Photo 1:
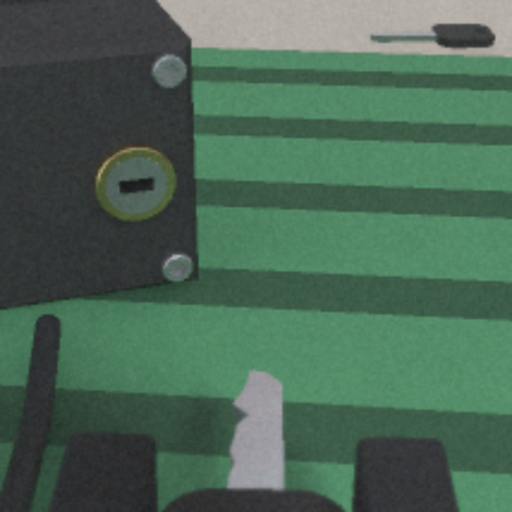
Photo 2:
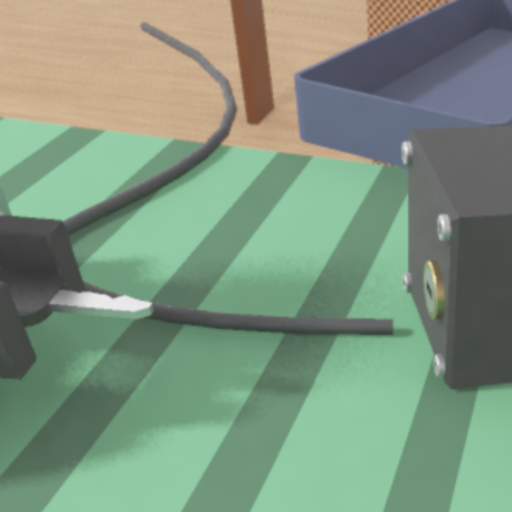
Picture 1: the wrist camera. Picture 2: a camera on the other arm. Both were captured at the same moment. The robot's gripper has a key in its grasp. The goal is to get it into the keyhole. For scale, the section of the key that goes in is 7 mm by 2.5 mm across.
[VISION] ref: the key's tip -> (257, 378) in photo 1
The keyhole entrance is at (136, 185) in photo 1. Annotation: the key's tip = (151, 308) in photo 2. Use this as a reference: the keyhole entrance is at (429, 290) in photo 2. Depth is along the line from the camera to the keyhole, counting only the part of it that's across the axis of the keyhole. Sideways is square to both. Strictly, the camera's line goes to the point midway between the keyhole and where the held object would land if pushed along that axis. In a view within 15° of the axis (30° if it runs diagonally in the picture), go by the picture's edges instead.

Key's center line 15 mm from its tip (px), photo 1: (256, 443)
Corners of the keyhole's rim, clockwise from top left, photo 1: (118, 181), (153, 177), (154, 190), (119, 194)
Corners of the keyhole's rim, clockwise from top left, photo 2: (427, 279), (432, 292), (432, 301), (426, 288)
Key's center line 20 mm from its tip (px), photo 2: (77, 302)
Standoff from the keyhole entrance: 77.8 mm
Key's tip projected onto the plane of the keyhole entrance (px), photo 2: (431, 285)
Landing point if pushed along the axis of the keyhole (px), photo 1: (145, 172)
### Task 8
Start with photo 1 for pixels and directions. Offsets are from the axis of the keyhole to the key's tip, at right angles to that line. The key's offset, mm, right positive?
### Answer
2.9 mm
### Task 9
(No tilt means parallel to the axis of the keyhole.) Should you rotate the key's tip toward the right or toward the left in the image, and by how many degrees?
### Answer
Toward the left, 17°
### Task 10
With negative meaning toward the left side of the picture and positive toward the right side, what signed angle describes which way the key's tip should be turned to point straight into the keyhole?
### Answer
-17°
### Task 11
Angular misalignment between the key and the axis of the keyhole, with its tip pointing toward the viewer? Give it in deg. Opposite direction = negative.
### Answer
-7
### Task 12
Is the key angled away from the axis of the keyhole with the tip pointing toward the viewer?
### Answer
No
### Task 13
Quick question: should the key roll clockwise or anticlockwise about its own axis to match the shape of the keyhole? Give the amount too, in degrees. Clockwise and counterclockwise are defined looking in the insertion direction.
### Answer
1° anticlockwise
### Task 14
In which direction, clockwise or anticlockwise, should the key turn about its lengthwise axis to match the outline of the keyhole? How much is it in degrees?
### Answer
1° anticlockwise
